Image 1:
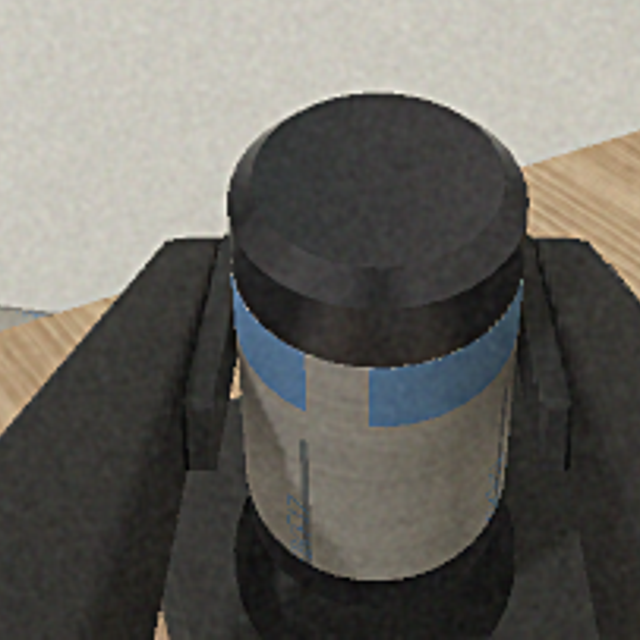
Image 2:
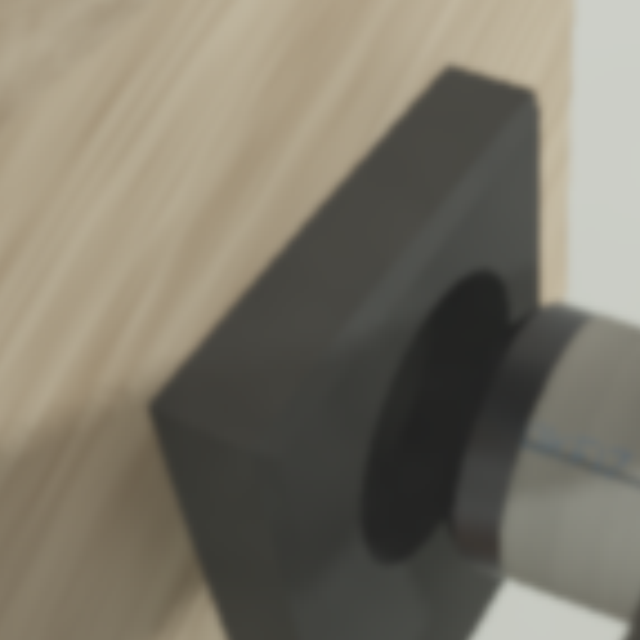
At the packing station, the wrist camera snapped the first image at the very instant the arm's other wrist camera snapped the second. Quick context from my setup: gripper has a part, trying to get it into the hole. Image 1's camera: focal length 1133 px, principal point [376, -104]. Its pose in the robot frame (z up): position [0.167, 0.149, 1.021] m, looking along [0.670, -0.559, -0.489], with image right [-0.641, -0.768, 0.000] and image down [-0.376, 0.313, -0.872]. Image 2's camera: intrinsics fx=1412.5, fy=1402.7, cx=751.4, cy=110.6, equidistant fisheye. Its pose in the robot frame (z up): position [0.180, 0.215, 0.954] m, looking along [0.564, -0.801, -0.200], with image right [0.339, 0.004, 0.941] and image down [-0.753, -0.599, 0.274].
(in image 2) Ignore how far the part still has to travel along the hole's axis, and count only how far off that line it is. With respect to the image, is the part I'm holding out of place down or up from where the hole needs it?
up
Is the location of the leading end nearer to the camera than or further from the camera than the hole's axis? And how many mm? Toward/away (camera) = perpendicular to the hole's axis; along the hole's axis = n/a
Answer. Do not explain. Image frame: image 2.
further, 2.0 mm
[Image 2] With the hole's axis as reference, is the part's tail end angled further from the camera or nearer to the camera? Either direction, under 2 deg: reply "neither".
neither
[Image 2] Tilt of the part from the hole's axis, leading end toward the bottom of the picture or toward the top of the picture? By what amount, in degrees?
down, 0.2 deg
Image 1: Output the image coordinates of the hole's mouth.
[375, 540]
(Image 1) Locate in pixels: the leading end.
[375, 492]
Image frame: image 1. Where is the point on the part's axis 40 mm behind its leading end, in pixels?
[378, 176]
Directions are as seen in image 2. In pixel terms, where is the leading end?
[495, 425]
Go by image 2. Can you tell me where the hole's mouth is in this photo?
[440, 419]
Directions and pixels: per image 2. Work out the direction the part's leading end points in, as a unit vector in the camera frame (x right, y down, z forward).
[-0.94, -0.28, 0.18]
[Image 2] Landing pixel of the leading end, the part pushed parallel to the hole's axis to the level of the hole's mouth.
[452, 409]
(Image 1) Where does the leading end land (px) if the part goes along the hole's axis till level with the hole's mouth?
[375, 517]
